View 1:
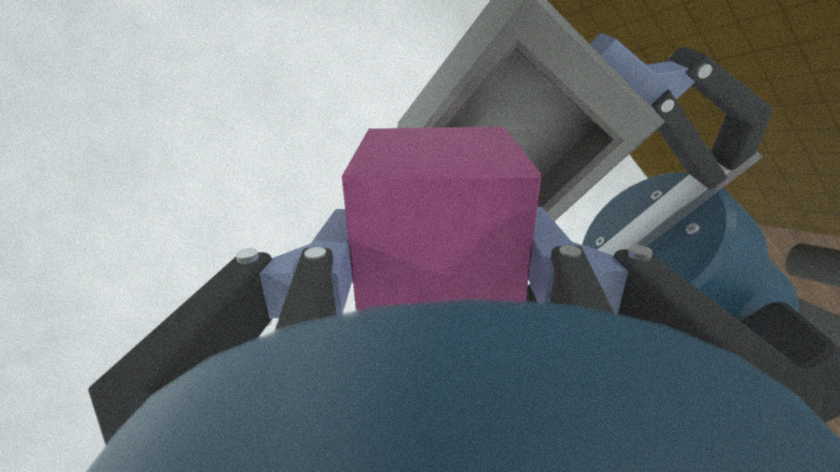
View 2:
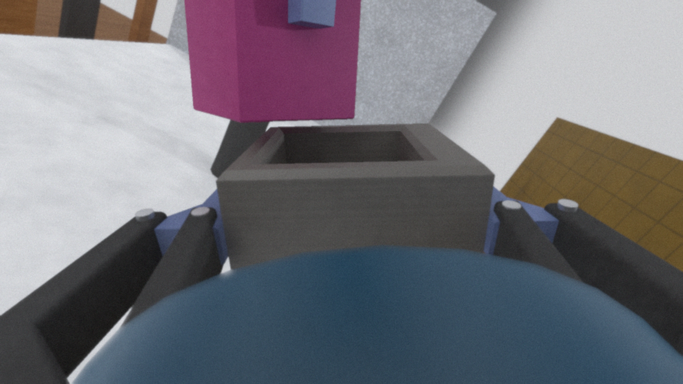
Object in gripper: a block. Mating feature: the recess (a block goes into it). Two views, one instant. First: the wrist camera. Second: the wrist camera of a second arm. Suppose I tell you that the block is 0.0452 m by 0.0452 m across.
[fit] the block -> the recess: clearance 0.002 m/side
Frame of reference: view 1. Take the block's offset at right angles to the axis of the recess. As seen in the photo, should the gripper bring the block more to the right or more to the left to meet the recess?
It should bring it more to the right.
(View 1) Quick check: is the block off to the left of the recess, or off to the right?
It's off to the left.
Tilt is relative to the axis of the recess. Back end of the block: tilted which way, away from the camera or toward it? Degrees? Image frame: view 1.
Toward the camera, 6°
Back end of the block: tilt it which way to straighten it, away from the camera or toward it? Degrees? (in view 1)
Away from the camera, 6°
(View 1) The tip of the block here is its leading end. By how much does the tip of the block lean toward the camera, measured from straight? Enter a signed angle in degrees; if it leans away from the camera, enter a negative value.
-6°
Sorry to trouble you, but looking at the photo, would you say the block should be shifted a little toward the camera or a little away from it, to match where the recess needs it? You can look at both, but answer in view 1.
toward
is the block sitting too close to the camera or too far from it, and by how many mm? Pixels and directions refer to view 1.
too far from the camera, 1.6 mm
